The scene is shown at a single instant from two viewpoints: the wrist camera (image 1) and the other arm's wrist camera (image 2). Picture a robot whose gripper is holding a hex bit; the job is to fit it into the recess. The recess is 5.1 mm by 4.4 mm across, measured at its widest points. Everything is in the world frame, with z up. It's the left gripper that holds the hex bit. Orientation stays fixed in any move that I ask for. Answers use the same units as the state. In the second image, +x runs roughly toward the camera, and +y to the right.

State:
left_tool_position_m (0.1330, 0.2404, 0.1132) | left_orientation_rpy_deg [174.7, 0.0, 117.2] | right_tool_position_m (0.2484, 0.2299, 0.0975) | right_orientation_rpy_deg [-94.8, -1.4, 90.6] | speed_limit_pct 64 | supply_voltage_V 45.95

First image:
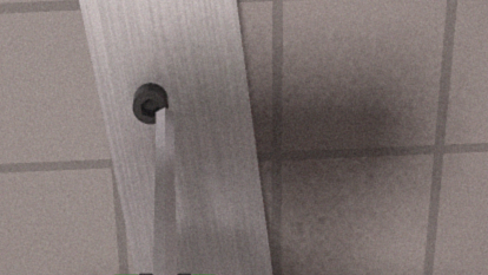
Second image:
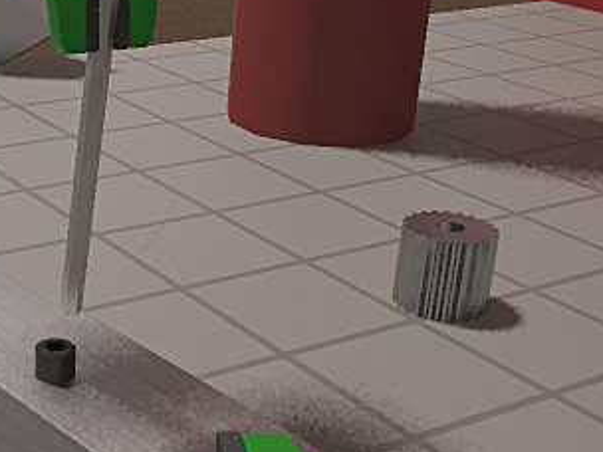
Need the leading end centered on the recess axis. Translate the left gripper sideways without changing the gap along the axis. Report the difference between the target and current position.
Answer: (0.0022, -0.0028, 0.0000)
